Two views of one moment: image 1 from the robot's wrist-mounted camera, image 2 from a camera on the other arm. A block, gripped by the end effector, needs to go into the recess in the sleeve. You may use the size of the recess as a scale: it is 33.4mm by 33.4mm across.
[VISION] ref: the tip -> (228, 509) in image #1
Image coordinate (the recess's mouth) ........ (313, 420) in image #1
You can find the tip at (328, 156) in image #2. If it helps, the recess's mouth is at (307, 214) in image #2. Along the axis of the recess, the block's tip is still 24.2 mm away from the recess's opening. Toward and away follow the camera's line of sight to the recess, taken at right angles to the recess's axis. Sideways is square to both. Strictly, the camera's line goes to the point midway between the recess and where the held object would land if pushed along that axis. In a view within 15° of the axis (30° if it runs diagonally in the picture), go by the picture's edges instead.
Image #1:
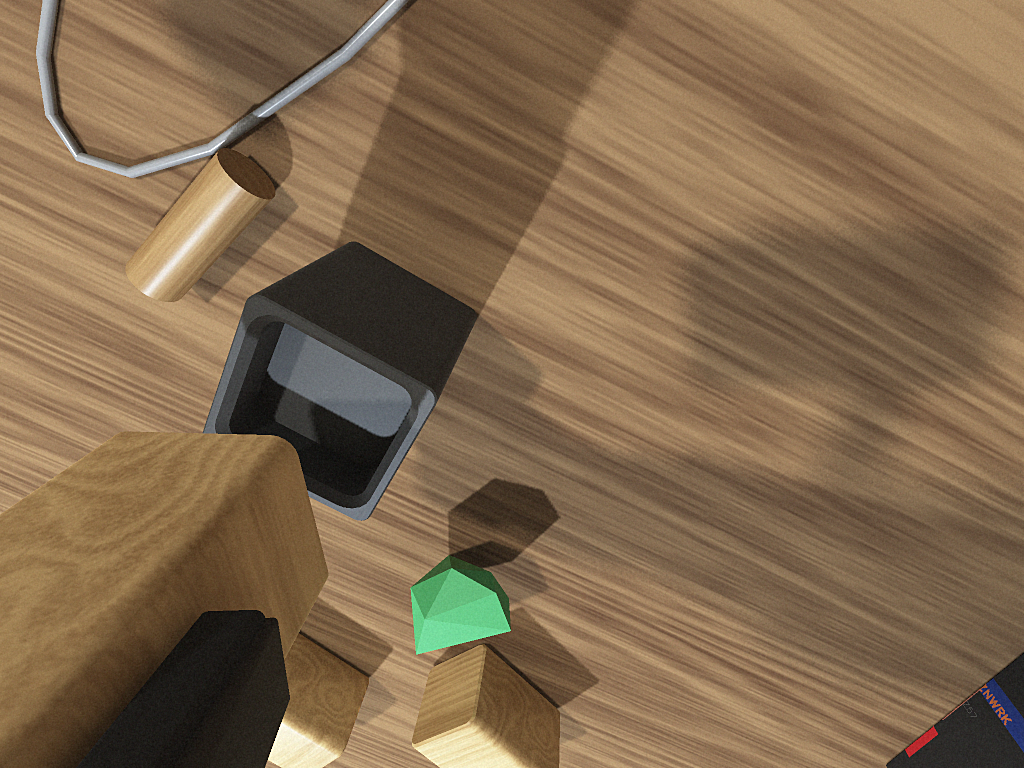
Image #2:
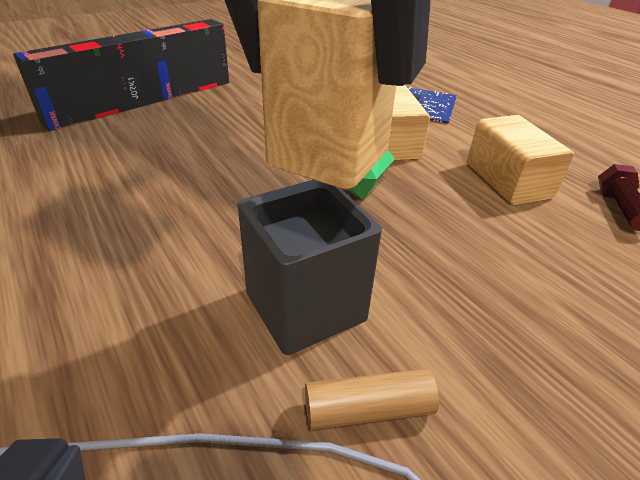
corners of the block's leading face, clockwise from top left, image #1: (115, 432), (291, 437), (328, 579), (175, 570)
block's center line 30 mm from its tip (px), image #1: (86, 670)
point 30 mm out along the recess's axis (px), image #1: (230, 515)
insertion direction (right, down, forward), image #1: [0.12, -0.44, 0.89]
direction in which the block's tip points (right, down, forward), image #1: [0.11, -0.44, 0.89]
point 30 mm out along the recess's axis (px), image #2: (309, 141)
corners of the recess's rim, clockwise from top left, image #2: (248, 203), (324, 181), (370, 226), (287, 255)
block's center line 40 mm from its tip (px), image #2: (334, 31)
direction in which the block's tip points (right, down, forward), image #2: [-0.03, 0.76, 0.64]
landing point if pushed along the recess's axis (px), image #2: (325, 213)
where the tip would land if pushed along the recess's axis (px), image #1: (293, 435)

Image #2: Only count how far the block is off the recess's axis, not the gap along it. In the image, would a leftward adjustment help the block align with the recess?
Yes

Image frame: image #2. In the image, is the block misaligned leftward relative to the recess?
No

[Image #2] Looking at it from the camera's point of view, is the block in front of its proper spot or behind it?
behind

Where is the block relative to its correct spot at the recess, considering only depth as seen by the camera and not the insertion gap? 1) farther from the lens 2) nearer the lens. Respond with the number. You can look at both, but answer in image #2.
1

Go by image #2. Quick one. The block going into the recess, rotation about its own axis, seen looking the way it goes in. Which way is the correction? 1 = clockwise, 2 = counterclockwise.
1

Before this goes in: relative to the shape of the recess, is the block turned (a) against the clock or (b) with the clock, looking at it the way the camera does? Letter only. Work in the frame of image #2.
a

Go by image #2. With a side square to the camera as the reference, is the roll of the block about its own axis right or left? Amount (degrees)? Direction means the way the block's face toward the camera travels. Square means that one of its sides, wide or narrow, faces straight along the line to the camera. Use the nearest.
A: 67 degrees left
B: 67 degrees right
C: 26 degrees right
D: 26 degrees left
D

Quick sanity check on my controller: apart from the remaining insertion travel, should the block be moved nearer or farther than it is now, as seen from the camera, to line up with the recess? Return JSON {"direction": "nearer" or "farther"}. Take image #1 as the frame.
{"direction": "nearer"}
